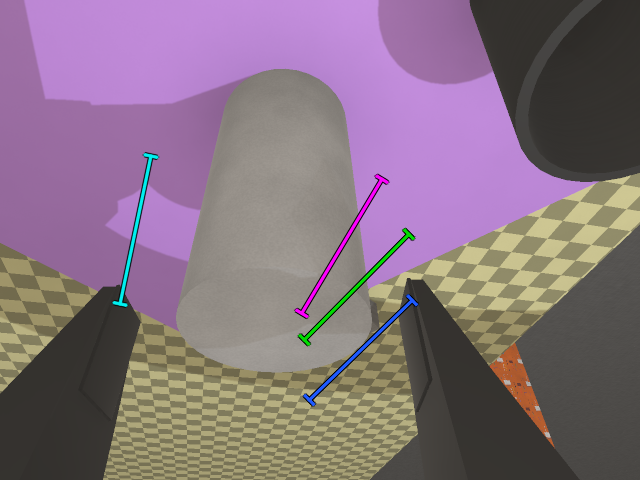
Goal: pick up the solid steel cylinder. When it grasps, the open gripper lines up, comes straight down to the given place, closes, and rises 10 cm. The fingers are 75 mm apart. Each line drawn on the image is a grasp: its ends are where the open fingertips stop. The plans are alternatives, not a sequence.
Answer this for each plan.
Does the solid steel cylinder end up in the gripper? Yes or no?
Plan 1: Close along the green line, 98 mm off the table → No
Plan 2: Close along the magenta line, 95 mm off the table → No
